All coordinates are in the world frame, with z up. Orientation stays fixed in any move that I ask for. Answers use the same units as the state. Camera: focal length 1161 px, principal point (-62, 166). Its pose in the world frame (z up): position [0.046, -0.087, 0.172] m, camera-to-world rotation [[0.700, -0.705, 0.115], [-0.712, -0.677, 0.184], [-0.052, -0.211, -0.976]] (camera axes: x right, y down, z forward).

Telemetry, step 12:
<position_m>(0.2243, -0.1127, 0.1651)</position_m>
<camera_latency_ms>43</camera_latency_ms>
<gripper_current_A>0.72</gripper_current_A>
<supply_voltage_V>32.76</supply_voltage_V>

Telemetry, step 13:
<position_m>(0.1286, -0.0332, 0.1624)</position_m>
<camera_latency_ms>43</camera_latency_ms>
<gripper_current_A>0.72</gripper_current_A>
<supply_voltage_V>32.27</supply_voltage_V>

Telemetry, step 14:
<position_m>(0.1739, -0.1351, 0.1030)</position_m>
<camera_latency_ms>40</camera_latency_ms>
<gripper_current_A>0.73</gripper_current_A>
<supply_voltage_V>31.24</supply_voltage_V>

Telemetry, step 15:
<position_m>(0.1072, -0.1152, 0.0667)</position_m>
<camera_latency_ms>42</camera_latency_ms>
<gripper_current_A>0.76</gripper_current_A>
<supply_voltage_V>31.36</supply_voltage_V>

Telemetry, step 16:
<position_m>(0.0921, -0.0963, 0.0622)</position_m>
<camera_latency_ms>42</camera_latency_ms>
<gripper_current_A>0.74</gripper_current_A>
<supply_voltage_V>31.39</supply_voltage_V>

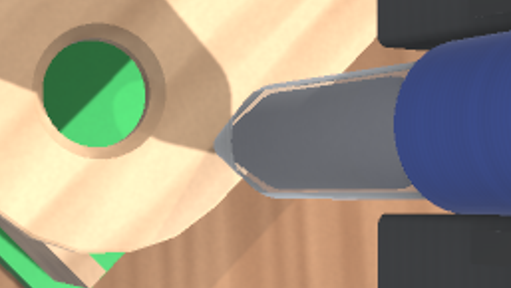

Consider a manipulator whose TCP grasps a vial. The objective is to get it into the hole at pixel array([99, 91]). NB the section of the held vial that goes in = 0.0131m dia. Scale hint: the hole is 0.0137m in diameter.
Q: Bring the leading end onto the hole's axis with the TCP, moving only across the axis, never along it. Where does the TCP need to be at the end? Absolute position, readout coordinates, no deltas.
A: (0.0859, -0.0811, 0.0658)
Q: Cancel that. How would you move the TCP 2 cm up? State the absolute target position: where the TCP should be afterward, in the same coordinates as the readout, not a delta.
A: (0.0921, -0.0963, 0.0822)
